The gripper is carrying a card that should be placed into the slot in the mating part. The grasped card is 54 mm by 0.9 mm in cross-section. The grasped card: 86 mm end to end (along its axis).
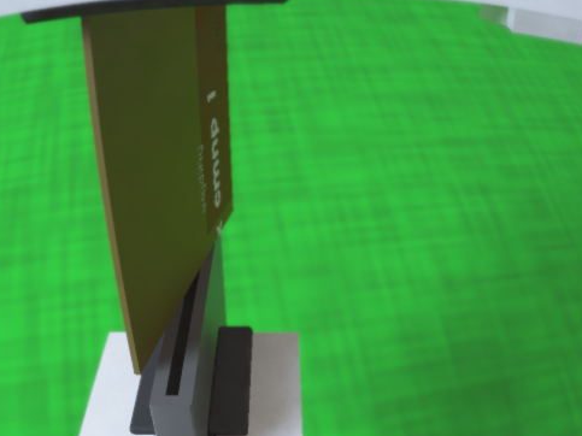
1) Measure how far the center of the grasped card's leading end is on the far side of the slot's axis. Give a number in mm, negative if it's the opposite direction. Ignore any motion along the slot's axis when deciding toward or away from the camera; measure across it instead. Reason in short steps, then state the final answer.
Tip at (194, 274), slot at (192, 283)
Gap along the axis ≈ 0.2 mm
Pushed straight in, it lands at (194, 275)
Its miss has a component of 8.1 px further from the camera
Scale that way ≈ 2.98 px/mm
Offset = 8.1 / 2.98 = 2.7 mm
Final answer: +2.7
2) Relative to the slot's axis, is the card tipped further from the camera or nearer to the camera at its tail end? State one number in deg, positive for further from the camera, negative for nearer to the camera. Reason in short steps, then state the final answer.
If it were straight, the card would be seen about 60° from end-on
It's seen about 60° from end-on
Its tail end leans 60 - 60 = 0°
Final answer: 0
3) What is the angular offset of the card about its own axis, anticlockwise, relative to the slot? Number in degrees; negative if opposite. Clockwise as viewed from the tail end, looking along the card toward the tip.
-11
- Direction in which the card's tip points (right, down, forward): [0.00, 0.81, 0.58]
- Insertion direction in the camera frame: [0.00, 0.81, 0.58]
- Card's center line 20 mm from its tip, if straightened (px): (184, 163)
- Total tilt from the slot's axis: 0°
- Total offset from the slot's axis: 2.8 mm
